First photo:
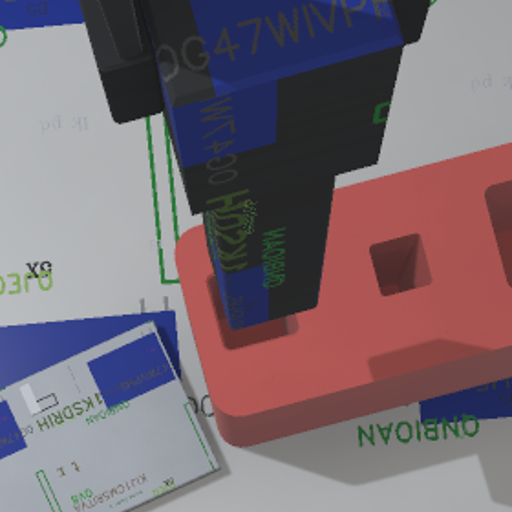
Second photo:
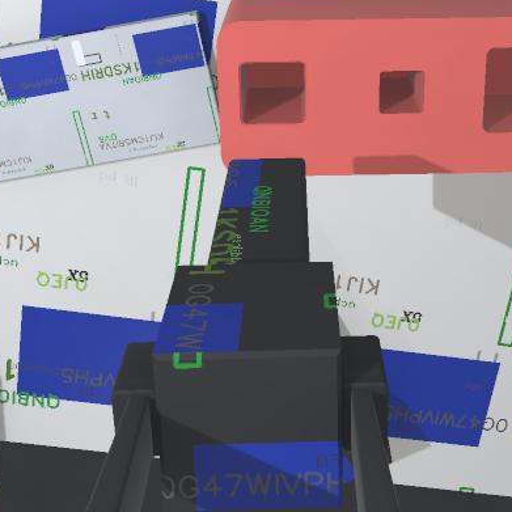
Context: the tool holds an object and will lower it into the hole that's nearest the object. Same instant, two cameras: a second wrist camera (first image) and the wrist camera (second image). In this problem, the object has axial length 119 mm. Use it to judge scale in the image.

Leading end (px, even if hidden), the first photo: (262, 277)
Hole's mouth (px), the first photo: (253, 303)
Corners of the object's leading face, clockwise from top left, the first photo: (210, 248), (292, 225), (315, 306), (232, 329)
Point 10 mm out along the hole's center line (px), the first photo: (253, 294)
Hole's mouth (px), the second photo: (273, 94)
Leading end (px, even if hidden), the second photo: (268, 192)
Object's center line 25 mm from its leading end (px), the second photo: (265, 225)
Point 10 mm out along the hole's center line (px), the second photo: (273, 102)
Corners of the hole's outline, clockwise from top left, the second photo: (240, 64), (305, 63), (306, 124), (242, 125)
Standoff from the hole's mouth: 0.0645 m
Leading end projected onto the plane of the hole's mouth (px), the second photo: (271, 125)
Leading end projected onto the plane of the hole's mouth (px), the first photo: (261, 343)
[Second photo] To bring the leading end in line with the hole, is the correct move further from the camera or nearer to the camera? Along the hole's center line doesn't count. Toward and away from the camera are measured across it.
Nearer
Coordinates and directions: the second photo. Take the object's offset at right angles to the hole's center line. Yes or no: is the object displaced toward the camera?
No
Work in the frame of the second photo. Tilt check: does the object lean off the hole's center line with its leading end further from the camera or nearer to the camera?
Further
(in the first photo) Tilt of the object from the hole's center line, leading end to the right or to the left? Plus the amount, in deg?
1° right
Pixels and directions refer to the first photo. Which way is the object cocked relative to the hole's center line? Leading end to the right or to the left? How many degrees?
1° right
